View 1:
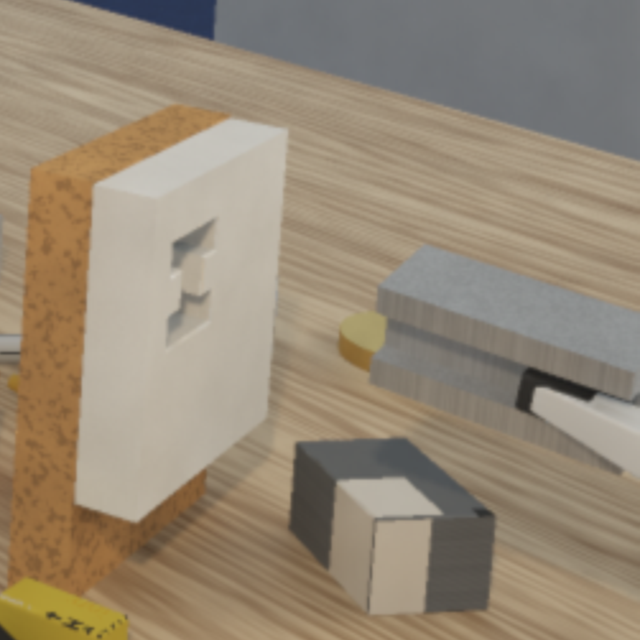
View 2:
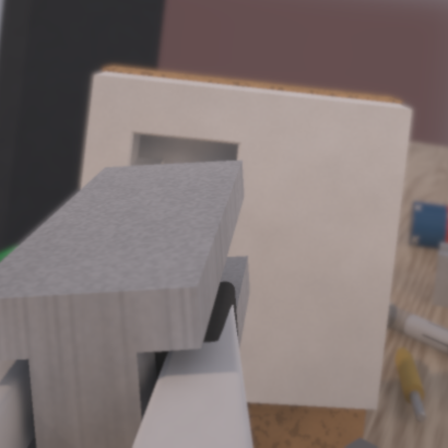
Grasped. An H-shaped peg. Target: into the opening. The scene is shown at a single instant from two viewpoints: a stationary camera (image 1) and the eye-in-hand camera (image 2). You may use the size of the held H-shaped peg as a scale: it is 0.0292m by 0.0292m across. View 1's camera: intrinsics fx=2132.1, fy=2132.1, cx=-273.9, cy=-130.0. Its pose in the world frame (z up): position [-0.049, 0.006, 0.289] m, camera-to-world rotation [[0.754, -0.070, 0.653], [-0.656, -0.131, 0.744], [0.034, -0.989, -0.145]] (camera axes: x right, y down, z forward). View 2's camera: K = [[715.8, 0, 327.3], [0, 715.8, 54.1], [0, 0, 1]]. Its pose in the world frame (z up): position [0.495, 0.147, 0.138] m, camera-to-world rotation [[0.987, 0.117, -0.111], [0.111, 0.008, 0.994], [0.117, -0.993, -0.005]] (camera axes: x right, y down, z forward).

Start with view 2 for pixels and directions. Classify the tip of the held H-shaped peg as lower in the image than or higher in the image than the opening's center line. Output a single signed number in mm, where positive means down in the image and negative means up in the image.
-3.3
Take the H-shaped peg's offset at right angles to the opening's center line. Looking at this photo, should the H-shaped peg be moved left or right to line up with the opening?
It should be moved left.
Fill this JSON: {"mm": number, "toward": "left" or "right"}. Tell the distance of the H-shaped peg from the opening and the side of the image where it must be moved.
{"mm": 4.3, "toward": "left"}
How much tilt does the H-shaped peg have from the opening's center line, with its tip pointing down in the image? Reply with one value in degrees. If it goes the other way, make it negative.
-4
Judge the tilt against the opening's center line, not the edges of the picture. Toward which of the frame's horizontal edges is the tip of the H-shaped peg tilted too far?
Toward the top edge
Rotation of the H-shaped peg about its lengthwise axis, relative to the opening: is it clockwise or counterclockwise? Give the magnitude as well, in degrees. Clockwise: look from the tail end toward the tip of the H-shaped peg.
10° counterclockwise
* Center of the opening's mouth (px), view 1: [192, 283]
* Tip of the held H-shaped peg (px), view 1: [396, 312]
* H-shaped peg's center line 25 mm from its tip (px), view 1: [488, 344]
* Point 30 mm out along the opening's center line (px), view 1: [295, 307]
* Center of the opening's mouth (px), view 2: [180, 191]
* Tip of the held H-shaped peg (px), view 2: [178, 229]
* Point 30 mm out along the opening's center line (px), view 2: [170, 215]
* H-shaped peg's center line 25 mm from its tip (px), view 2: [154, 276]
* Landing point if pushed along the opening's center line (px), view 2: [195, 179]
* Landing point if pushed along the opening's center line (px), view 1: [199, 266]
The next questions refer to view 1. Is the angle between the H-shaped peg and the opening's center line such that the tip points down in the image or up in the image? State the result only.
Up
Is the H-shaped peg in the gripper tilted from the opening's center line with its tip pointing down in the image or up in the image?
Up
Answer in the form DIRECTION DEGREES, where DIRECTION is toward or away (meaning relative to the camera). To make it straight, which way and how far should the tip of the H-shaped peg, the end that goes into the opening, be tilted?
toward 3
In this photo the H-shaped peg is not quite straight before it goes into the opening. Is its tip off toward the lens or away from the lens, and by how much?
Away from the lens, 3°
